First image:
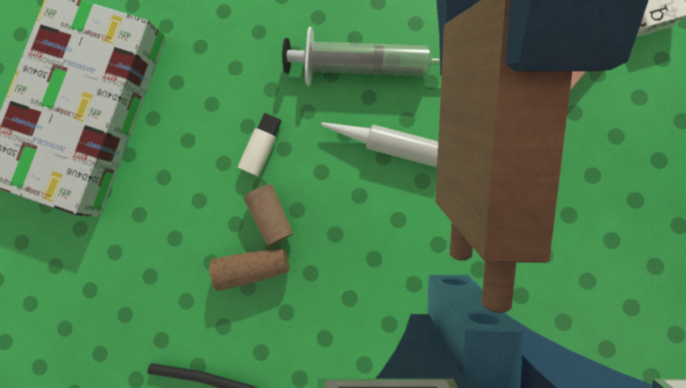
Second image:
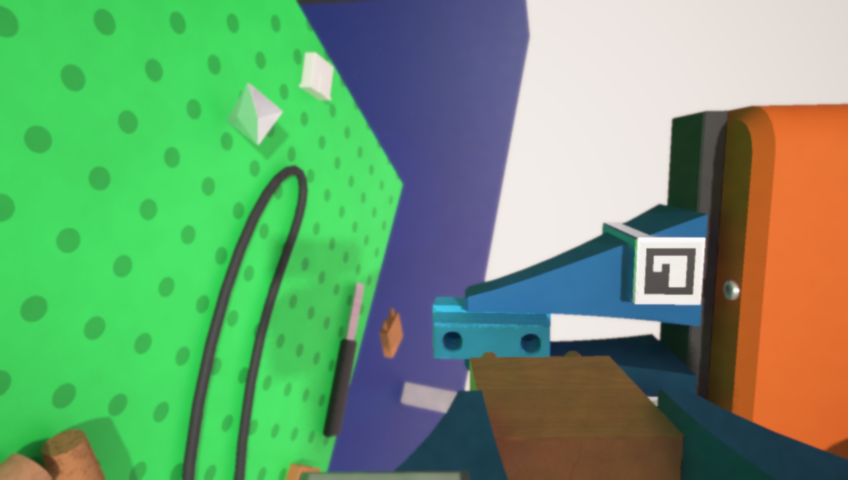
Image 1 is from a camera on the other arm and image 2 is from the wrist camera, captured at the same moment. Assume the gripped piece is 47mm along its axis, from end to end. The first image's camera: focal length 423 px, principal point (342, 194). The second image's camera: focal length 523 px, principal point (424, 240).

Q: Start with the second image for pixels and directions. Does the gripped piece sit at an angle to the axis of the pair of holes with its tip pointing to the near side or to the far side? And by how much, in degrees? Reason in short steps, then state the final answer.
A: Tip at (530, 359)
30 mm back along its center line: (559, 414)
If it were straight, that would be at (541, 414)
The difference has a component of 2.2 px to the far side
At about 4.69 px/mm, that's 2.2 / 4.69 = 0.5 mm
Its tail end leans asin(0.5 / 30) = 1° that way, so its tip points to the near side
Answer: Near side, 1°

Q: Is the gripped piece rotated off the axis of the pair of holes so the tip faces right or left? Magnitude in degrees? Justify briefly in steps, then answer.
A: Tip at (530, 359)
30 mm back along its center line: (559, 414)
If it were straight, that would be at (541, 414)
The difference has a component of 18.2 px right
At about 5.06 px/mm, that's 18.2 / 5.06 = 3.6 mm
Its tail end leans asin(3.6 / 30) = 7° that way, so its tip points left
Answer: Left, 7°

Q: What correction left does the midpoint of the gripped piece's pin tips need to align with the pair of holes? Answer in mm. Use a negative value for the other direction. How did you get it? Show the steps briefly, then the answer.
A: Tip at (530, 359), pair of holes at (491, 342)
Gap along the axis ≈ 7.1 mm
Pushed straight in, it lands at (528, 349)
Its miss has a component of 36.1 px right
Scale that way ≈ 3.71 px/mm
Offset = 36.1 / 3.71 = 9.7 mm
Answer: 9.7

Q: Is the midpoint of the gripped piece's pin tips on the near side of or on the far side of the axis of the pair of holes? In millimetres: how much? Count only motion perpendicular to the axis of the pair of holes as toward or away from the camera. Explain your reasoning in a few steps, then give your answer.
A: The second image: tip at (530, 359), pair of holes at (491, 342)
The first image: tip at (476, 279), pair of holes at (467, 296)
Let g be the gap along the axis, d the offset away from the second image's camera, and s the offset to the right in the second image
s ≈ 9.7 mm
In the second image it looks 4.0 mm out along the axis: 0.33 g + 0.94 d - 0.09 s = 4.0
In the first image it looks 3.3 mm out along the axis: 0.94 g - 0.13 d - 0.31 s = 3.3
Solving: g = 7.1 mm, d = 2.7 mm
Answer: Far side, 2.7 mm
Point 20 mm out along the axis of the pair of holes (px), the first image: (471, 203)
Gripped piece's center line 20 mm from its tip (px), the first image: (484, 173)
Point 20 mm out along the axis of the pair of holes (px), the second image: (491, 371)
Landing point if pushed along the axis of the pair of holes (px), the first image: (474, 315)

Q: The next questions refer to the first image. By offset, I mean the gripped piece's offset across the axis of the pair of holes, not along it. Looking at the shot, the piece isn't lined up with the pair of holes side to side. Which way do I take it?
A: Left

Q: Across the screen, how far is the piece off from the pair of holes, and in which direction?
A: 1.5 mm to the right
